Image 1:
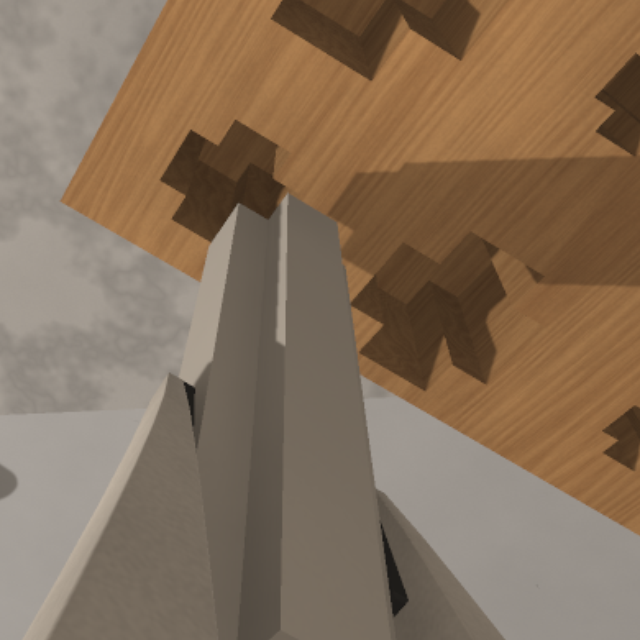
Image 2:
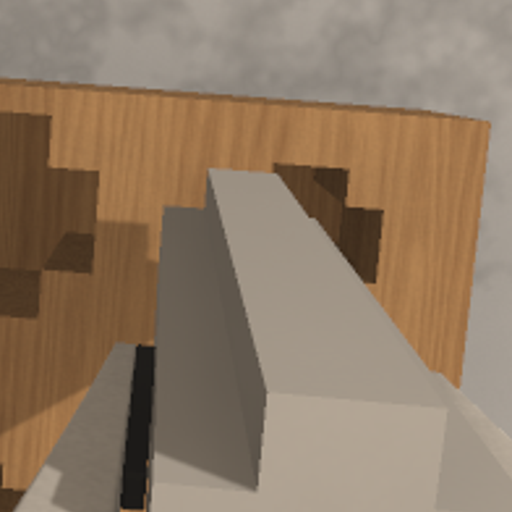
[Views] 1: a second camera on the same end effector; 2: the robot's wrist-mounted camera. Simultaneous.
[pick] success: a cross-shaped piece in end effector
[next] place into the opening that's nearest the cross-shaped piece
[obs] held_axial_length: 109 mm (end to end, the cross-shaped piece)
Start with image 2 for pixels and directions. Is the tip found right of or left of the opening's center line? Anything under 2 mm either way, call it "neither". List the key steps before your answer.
Tip at [235, 245], opening at [304, 240]
Gap along the axis ≈ 17.7 mm
Pushed straight in, it lands at [229, 228]
Its miss has a component of 74.4 px left
Scale that way ≈ 4.97 px/mm
Offset = 74.4 / 4.97 = 15.0 mm
Answer: left
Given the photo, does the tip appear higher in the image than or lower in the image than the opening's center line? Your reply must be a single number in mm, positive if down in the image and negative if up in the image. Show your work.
Tip at [235, 245], opening at [304, 240]
Gap along the axis ≈ 17.7 mm
Pushed straight in, it lands at [229, 228]
Its miss has a component of 11.0 px up in the image
Scale that way ≈ 4.89 px/mm
Offset = 11.0 / 4.89 = 2.2 mm
Answer: -2.2
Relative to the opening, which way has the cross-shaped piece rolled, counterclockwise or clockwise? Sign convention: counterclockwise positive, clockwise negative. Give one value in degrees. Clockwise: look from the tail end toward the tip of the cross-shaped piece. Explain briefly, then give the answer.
Across its tip, its midline runs from [160, 238] to [311, 251]
Matched to the opening, that would run from [160, 238] to [311, 251]
So it's rolled about 0°
Answer: 0
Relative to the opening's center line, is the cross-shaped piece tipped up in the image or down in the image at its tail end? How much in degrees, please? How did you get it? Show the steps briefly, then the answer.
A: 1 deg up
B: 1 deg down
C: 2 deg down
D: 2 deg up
Tip at [235, 245]
50 mm back along its center line: [260, 329]
If it were straight, that would be at [259, 315]
The difference has a component of 14.3 px down in the image
At about 7.38 px/mm, that's 14.3 / 7.38 = 1.9 mm
Its tail end leans asin(1.9 / 50) = 2° that way, so its tip points up in the image
Answer: C
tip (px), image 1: [276, 256]
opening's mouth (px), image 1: [228, 187]
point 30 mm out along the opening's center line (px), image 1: [215, 243]
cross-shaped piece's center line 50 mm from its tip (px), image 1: [270, 385]
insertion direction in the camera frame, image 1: [0.19, -0.49, 0.85]
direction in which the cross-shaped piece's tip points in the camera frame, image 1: [0.18, -0.46, 0.87]
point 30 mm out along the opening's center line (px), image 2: [327, 272]
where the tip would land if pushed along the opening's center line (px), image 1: [278, 222]
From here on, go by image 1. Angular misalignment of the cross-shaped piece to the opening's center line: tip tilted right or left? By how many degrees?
left, 1 deg
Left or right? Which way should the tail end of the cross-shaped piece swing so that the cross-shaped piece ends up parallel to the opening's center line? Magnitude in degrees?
left, 1 deg
